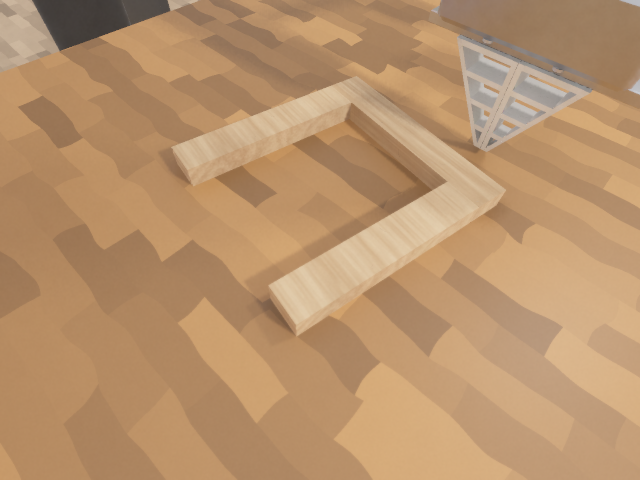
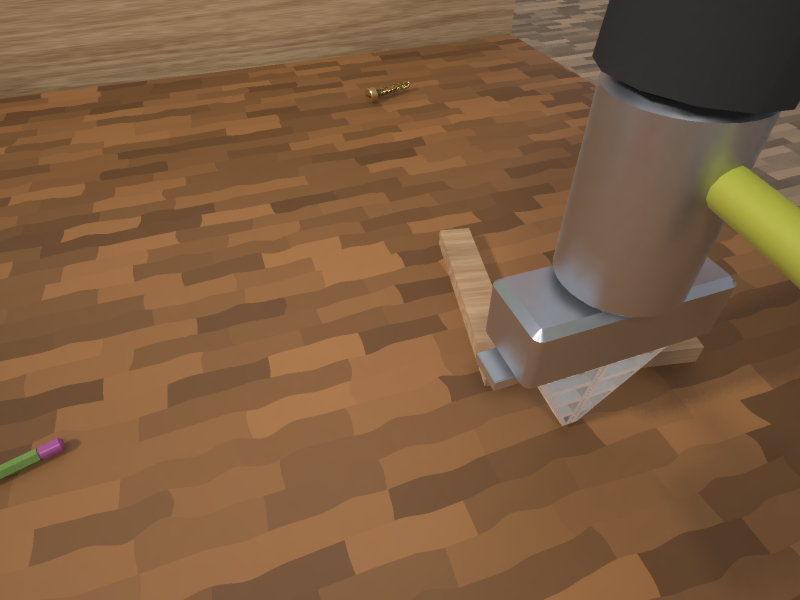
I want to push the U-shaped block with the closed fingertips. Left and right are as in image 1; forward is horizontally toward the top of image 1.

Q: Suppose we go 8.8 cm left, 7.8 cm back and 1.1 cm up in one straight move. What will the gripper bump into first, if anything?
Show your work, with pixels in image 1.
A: Path of the gripper's tip: [483, 145] to [345, 236]
Height above the table: 0.4 cm to 1.6 cm
After 2.2 cm, a finger hits the U-shaped block at [451, 148].
Answer: The U-shaped block
